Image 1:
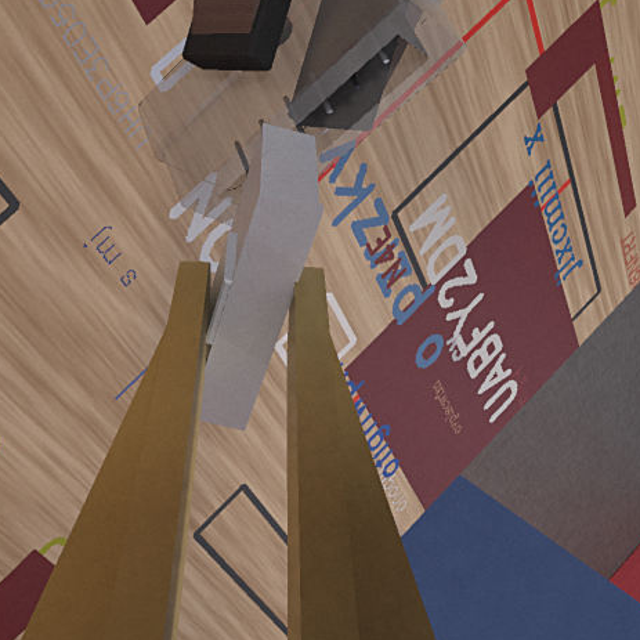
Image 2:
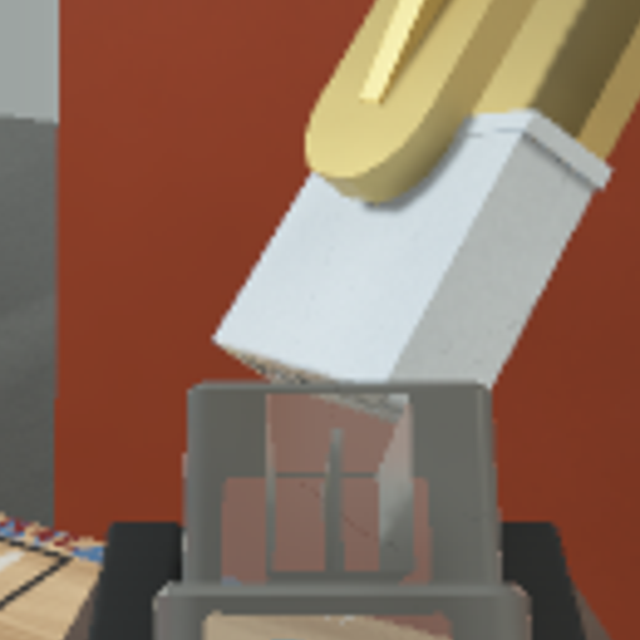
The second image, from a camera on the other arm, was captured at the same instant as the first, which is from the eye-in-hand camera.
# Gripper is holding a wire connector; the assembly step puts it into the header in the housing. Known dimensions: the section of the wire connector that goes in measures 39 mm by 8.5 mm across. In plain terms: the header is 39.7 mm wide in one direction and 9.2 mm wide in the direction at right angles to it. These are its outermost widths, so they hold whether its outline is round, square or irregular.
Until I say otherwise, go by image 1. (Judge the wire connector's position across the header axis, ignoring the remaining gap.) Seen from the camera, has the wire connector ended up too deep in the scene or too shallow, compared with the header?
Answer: Too deep
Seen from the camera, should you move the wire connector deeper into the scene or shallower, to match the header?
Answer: Shallower
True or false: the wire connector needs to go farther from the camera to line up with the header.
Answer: False
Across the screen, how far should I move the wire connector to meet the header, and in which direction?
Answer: 16 mm to the right
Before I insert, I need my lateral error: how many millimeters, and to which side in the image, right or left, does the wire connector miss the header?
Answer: 16 mm, left
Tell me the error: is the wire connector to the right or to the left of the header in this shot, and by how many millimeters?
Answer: To the left, 16 millimeters
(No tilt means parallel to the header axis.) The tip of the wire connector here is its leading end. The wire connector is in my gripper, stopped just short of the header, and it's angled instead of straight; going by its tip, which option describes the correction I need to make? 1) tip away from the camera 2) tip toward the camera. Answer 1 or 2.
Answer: 2
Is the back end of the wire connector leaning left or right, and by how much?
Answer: Left, 10.3°
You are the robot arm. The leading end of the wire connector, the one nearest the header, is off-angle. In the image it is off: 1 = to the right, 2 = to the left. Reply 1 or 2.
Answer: 1
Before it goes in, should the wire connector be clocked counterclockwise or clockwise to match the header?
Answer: clockwise
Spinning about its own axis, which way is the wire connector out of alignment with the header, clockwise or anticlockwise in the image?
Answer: It's out anticlockwise.
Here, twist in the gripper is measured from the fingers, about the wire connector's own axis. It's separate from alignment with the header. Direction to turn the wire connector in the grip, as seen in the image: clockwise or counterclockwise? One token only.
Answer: counterclockwise
